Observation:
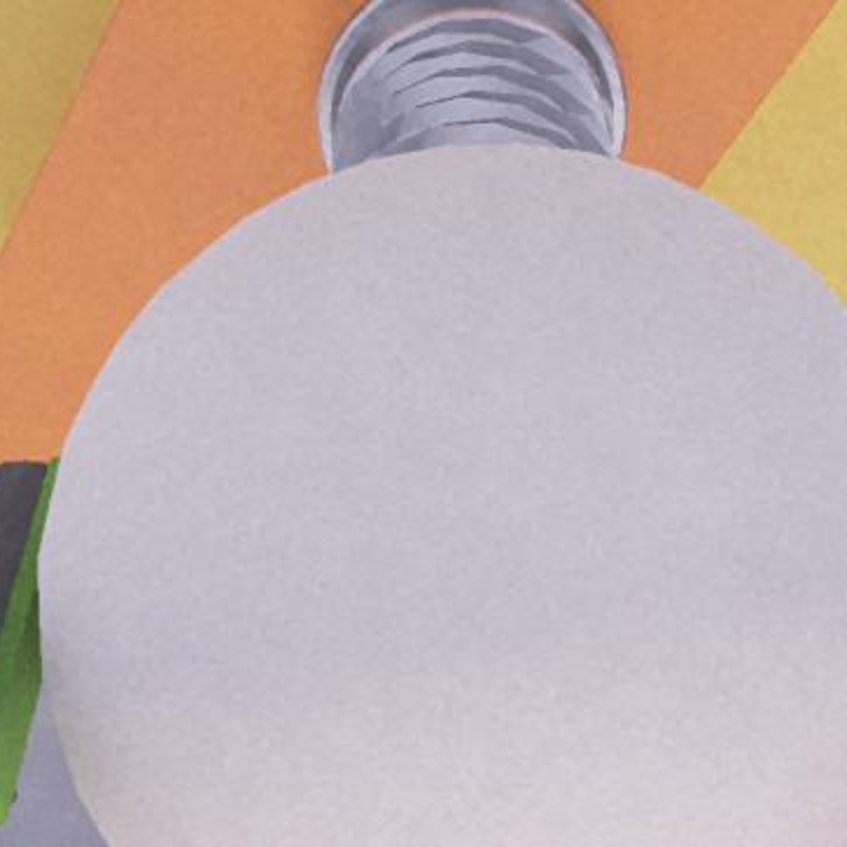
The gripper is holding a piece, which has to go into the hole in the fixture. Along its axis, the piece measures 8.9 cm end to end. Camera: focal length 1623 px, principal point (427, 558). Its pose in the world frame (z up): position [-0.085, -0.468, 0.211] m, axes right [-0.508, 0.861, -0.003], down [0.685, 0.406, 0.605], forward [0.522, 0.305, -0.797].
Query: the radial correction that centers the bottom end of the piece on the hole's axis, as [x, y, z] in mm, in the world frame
[1.0, 0.6, 0.0]
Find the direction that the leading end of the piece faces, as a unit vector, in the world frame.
[-0.11, -0.07, -0.99]
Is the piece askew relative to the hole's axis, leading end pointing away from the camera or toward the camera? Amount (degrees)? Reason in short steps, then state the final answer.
If it were straight, the piece would be seen about 23° from end-on
It's seen about 30° from end-on
Its rear end leans 30 - 23 = 7° away from the camera, so its leading end points toward the camera
Final answer: 7° toward
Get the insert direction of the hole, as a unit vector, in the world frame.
[0.00, 0.00, -1.00]
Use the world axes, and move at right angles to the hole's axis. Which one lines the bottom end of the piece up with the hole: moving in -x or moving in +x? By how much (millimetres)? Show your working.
Move right ≈ 0.0 mm, along [-0.56, 0.83, 0.00]
Move away from the camera ≈ 1.2 mm, along [0.83, 0.56, 0.00]
x: 0.0 × -0.56 + 1.2 × 0.83 = 1.0 mm
Final answer: 1.0 mm +x
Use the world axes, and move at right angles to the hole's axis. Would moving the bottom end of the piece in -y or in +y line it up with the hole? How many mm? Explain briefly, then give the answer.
Move right ≈ 0.0 mm, along [-0.56, 0.83, 0.00]
Move away from the camera ≈ 1.2 mm, along [0.83, 0.56, 0.00]
y: 0.0 × 0.83 + 1.2 × 0.56 = 0.7 mm
Final answer: 0.7 mm +y
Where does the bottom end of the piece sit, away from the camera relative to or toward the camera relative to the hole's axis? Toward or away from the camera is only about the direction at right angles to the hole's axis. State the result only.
Toward
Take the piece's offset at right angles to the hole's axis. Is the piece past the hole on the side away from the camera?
No
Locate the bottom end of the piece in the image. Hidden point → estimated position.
(472, 132)
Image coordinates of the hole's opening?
(472, 126)
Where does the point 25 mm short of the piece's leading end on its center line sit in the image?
(478, 291)
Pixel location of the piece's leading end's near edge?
(466, 12)
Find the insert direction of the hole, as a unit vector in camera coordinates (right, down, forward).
[0.00, -0.60, 0.80]
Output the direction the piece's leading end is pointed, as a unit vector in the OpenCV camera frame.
[0.00, -0.70, 0.71]
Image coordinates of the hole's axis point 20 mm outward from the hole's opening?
(476, 219)
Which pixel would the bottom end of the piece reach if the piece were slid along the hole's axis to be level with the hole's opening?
(471, 115)
